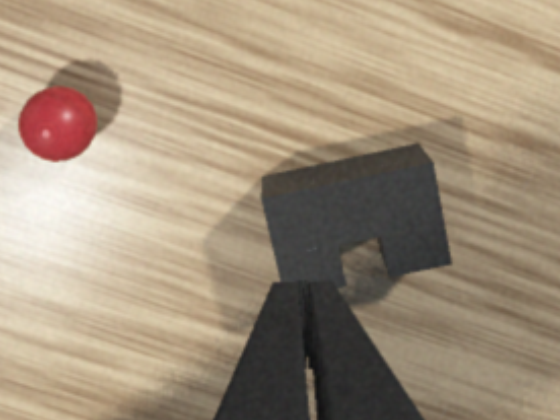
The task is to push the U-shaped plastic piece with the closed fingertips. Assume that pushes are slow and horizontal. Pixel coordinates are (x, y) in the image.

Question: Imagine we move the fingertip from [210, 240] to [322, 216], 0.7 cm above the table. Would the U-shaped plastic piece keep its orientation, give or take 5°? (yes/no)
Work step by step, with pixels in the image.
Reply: In the image, it goes mostly right.
The center of mass is at [352, 215]. Projected to the push's height, it's at [351, 209].
The push's line passes through the center of mass.
Pushing right, through the center of mass, slides it with almost no turn.
Answer: yes
